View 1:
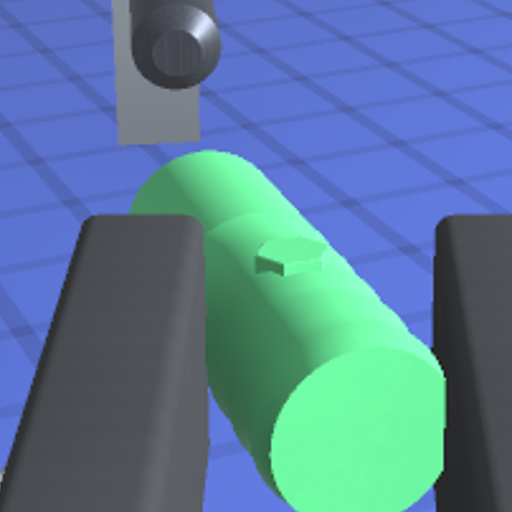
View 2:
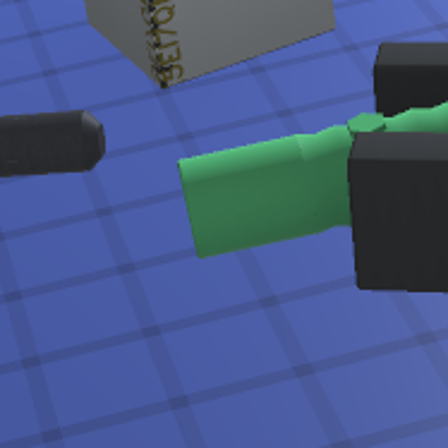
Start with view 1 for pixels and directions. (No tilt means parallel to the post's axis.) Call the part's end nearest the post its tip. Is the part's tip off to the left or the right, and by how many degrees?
The left, 12°
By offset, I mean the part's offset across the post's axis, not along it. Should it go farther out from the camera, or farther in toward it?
Farther in toward the camera, 13 mm.
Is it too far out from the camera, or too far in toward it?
Too far out from the camera, 13 mm.
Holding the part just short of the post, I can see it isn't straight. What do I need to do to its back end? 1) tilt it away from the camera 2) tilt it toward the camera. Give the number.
1
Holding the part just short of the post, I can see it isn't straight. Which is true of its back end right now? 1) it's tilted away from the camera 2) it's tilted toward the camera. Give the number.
2
